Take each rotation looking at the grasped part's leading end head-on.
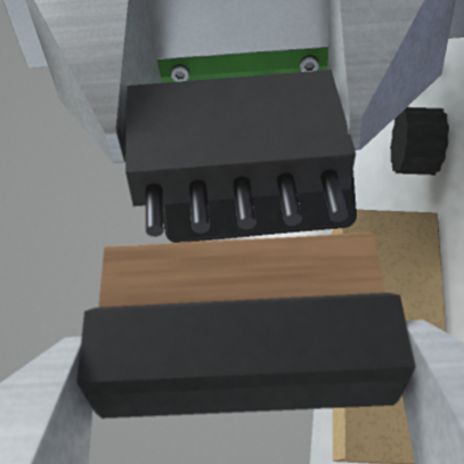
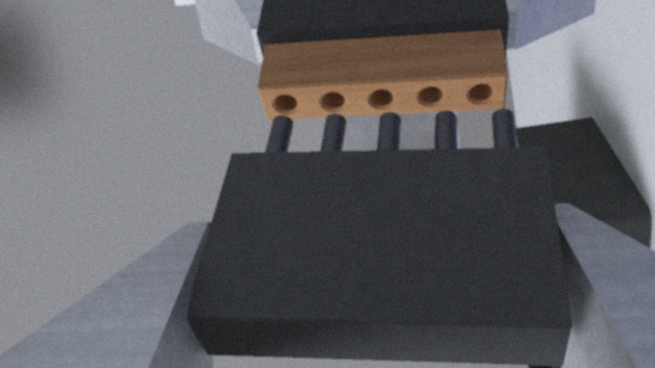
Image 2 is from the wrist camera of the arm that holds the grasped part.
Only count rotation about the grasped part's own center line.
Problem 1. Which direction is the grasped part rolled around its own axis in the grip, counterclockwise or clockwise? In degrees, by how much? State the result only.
clockwise, 4°
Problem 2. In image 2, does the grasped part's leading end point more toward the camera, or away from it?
away
